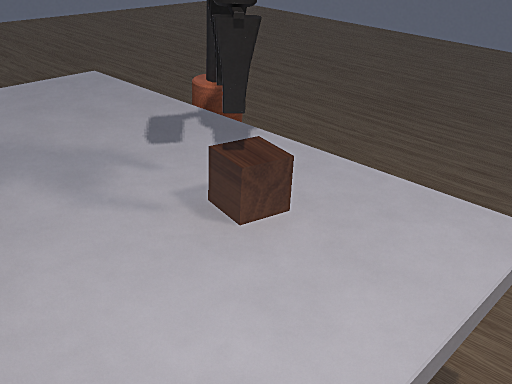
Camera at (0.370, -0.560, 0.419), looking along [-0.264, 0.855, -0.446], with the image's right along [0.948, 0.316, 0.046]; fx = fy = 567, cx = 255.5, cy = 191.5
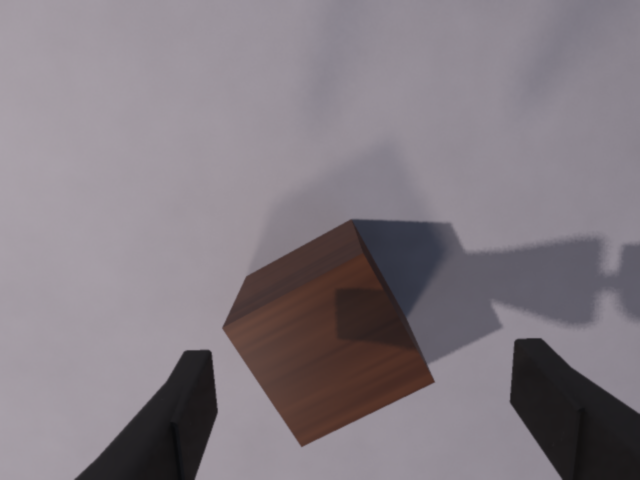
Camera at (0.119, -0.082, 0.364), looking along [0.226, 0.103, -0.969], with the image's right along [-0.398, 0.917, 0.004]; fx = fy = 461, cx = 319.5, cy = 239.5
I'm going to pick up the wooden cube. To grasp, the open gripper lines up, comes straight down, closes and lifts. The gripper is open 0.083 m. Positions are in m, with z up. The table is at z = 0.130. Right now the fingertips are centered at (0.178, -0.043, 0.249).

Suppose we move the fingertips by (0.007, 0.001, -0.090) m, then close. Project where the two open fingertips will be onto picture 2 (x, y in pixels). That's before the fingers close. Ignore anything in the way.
(253, 290) and (428, 284)

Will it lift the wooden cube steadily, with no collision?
No
